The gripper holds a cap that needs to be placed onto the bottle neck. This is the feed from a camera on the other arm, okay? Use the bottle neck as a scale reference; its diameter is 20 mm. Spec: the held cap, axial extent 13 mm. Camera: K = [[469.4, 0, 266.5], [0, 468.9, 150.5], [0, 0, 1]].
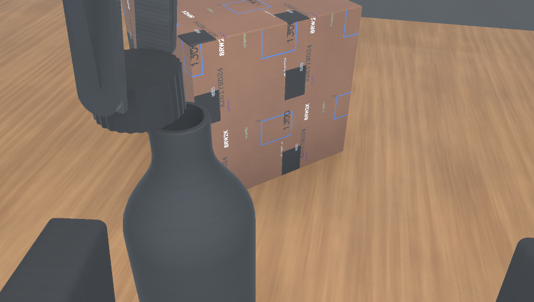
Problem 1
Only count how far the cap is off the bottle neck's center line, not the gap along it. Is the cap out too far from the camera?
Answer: No

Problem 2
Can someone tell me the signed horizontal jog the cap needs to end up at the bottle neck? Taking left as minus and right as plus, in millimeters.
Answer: +11 mm

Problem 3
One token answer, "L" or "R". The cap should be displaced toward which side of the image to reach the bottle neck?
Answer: R
